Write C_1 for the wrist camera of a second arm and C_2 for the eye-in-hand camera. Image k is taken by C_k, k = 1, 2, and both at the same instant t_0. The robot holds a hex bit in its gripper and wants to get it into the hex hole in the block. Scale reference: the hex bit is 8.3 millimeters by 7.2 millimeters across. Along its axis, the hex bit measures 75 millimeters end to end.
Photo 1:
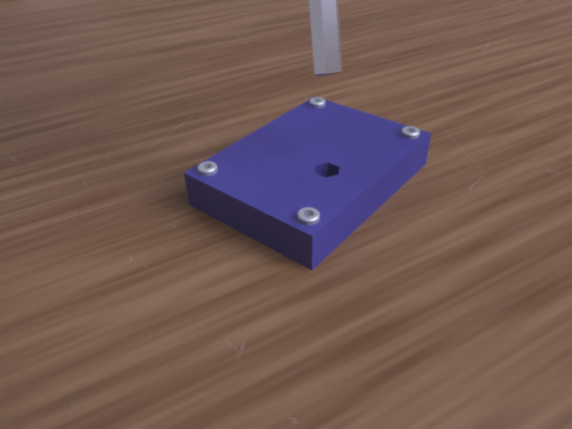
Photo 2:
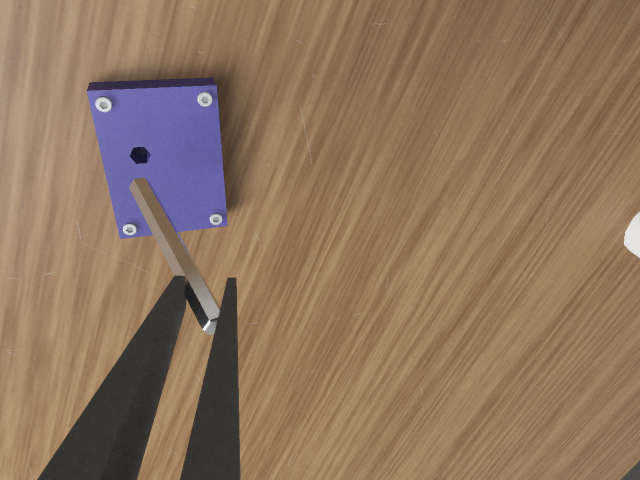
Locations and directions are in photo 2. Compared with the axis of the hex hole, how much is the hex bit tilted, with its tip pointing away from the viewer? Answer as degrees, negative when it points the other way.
-9
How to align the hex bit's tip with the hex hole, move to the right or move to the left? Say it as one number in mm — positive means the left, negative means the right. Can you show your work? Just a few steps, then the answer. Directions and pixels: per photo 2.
Tip at (139, 185), hex hole at (140, 155)
Gap along the axis ≈ 32.3 mm
Pushed straight in, it lands at (139, 153)
Its miss has a component of 0.4 px to the left
Scale that way ≈ 2.41 px/mm
Offset = 0.4 / 2.41 = 0.2 mm
Answer: -0.2
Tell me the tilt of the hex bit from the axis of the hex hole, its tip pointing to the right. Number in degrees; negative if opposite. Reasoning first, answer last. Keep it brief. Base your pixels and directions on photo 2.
Tip at (139, 185)
50 mm back along its center line: (185, 270)
If it were straight, that would be at (138, 256)
The difference has a component of 48.1 px to the right
At about 3.3 px/mm, that's 48.1 / 3.3 = 14.6 mm
Its back end leans asin(14.6 / 50) = 17° that way, so its tip points to the left
Answer: -17
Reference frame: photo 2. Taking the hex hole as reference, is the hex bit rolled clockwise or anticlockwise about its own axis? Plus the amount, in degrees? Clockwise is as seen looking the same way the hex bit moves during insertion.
4 degrees clockwise
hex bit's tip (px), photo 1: (328, 74)
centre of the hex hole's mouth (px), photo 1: (326, 169)
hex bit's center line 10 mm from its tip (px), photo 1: (326, 36)
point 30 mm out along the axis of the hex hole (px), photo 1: (330, 80)
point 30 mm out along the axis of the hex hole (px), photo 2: (140, 184)
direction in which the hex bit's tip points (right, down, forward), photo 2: [-0.52, -0.63, 0.57]
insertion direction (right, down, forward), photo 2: [-0.30, -0.53, 0.80]
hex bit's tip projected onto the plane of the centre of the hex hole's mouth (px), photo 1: (325, 171)
